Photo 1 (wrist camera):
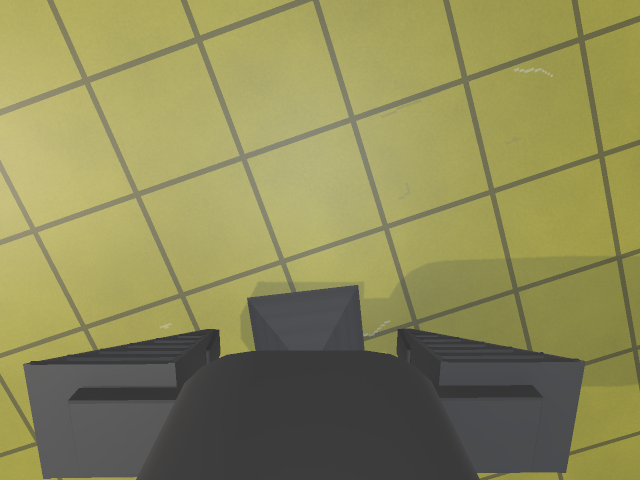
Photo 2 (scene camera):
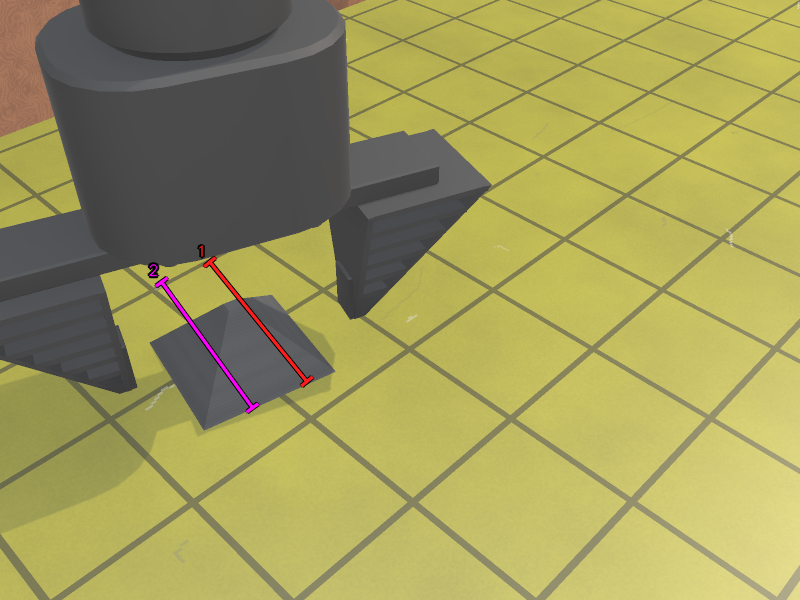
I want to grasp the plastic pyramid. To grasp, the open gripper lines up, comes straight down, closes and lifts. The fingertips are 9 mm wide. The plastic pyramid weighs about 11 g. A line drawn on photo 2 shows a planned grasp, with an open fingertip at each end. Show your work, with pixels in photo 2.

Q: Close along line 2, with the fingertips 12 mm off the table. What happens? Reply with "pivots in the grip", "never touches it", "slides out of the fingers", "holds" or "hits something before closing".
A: Open fingertips: [161, 282] and [252, 407]
Way in: clear.
The fingers overlap it by 5 mm from their tips.
They meet a corner or a slope.
That's too steep for friction to hold.
Answer: slides out of the fingers
